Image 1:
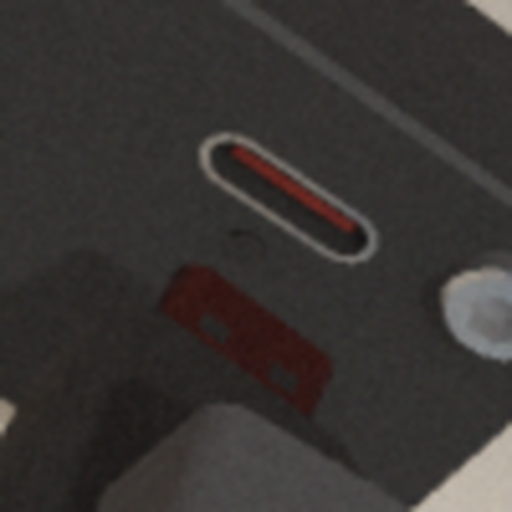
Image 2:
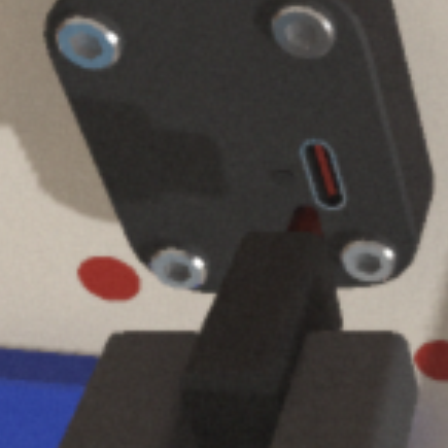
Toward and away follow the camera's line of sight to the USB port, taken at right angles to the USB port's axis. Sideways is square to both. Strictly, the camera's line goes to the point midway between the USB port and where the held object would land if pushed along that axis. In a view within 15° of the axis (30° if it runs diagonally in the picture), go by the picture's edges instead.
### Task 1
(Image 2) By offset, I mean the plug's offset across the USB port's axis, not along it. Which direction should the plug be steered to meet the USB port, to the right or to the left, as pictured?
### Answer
It should be steered to the left.
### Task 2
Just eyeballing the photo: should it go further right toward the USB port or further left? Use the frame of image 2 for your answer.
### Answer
It should go further left.
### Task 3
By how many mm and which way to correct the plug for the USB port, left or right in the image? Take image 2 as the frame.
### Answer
1.1 mm left
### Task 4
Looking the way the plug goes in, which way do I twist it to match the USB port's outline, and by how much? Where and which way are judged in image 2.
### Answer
Counterclockwise, 3°
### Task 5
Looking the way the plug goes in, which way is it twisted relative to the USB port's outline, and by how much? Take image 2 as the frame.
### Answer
Clockwise, 3°
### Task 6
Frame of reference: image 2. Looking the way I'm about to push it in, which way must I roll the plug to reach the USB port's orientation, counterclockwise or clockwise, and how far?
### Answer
Counterclockwise, 3°.
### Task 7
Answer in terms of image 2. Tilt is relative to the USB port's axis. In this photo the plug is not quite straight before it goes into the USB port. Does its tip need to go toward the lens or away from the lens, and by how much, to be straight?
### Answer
Toward the lens, 2°
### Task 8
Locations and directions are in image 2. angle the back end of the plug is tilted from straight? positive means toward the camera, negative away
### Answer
+2°
